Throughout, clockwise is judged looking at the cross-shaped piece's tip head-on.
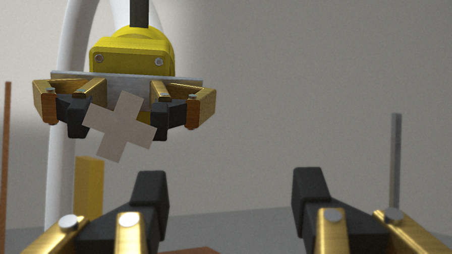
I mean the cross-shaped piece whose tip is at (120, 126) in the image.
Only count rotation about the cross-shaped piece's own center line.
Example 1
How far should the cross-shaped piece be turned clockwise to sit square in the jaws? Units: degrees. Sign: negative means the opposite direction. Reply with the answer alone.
-19
